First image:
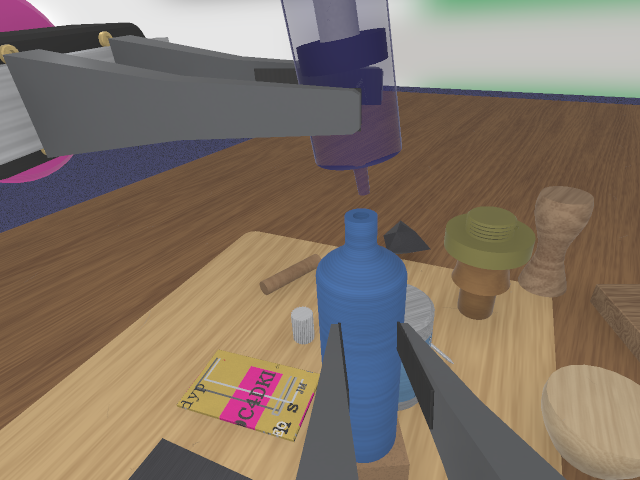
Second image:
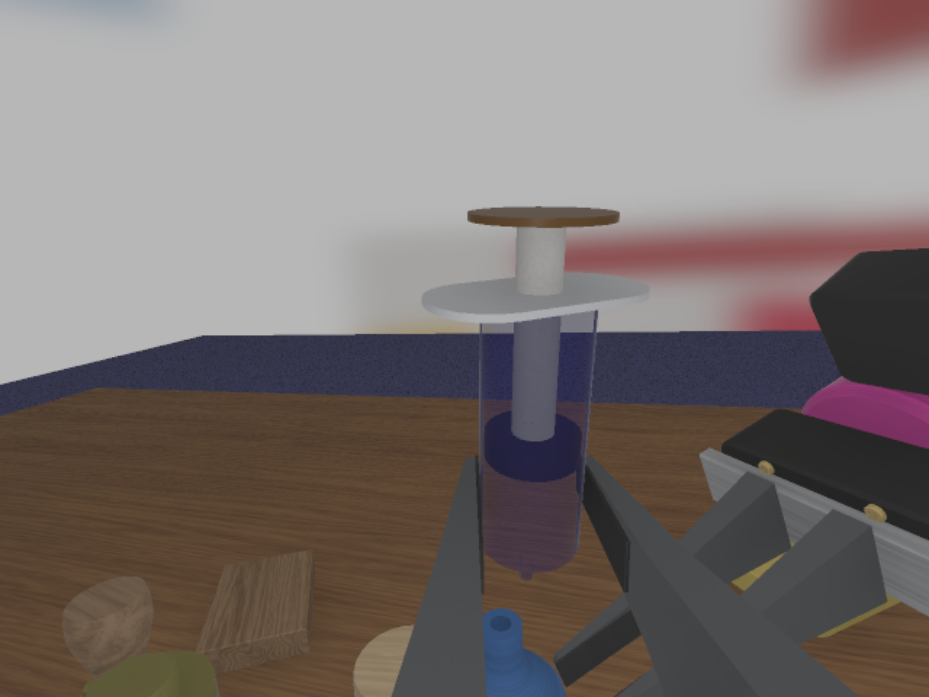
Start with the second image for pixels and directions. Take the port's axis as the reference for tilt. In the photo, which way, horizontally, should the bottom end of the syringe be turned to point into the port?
Right

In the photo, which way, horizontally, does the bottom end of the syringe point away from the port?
Left

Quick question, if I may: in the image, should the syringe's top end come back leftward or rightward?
It should come back 3° leftward.

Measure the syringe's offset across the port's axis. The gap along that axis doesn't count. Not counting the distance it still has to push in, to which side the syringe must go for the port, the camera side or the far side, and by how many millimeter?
To the camera side, 3.0 mm.

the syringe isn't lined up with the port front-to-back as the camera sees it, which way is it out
back, away from the camera

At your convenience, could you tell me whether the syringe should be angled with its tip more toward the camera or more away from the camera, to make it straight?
Toward

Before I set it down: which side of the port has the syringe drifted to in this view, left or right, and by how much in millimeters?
Right, 6.8 millimeters

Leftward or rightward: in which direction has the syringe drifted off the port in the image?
Rightward

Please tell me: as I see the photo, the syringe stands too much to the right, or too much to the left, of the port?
Too much to the right
